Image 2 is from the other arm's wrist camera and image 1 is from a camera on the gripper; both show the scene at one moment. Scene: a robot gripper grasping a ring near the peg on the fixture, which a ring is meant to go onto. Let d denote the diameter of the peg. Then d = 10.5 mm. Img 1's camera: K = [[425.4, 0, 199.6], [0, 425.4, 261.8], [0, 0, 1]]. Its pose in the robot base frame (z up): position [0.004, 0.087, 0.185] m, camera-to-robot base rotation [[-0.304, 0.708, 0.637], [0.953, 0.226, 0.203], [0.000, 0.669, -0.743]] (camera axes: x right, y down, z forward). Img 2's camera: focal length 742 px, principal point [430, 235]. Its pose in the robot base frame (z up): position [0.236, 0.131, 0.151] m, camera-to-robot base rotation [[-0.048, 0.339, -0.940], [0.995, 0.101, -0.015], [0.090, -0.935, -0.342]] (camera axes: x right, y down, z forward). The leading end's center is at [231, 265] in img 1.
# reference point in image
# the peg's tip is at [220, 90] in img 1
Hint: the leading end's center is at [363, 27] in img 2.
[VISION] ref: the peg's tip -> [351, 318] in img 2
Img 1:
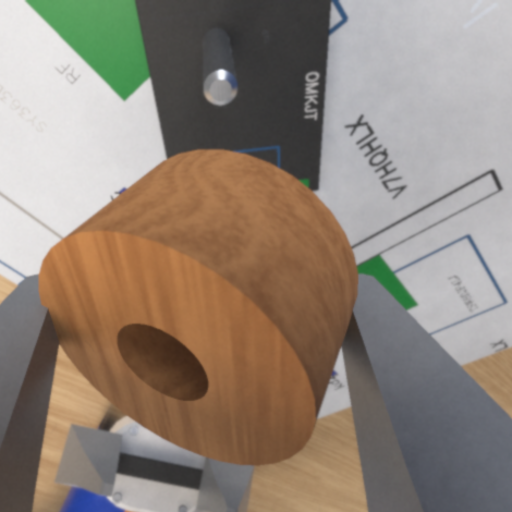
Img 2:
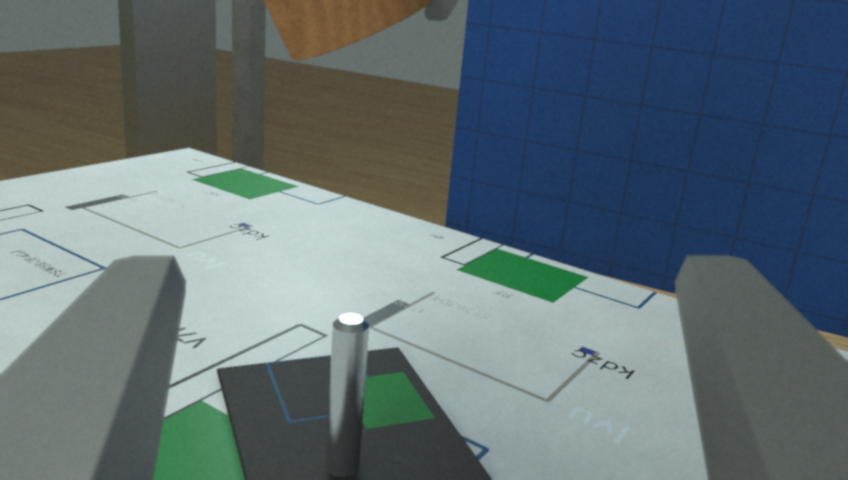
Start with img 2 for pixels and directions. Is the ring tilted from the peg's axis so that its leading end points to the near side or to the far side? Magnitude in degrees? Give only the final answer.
3° to the far side
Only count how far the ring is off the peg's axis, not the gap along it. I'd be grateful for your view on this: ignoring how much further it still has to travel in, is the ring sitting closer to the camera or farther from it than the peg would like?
farther
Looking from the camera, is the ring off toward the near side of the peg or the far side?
Far side
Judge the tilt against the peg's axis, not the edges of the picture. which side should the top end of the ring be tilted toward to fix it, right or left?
right
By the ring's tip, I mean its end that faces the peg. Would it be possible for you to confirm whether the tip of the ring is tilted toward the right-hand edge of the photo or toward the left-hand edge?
It is tilted toward the right-hand edge.
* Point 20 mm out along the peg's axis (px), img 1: [223, 117]
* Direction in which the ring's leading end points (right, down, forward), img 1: [0.46, -0.57, 0.68]
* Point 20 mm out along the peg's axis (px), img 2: [355, 253]
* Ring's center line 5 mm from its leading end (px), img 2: [354, 8]
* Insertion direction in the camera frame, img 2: [-0.09, 0.94, 0.34]
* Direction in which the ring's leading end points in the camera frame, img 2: [0.37, 0.84, 0.40]
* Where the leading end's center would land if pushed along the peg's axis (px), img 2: [346, 316]
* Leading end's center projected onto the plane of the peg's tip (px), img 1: [217, 85]
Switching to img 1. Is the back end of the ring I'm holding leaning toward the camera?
Yes.
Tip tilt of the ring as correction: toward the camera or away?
As correction, the tip should be tilted 6° toward the camera.
